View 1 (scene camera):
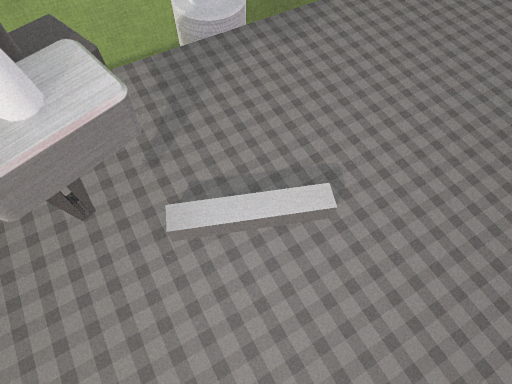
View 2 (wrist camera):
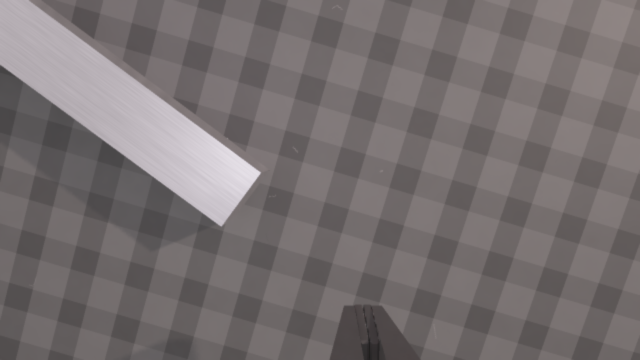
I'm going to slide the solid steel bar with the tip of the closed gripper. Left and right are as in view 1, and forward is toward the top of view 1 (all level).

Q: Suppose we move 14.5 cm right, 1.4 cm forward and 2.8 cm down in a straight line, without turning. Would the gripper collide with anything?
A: Yes
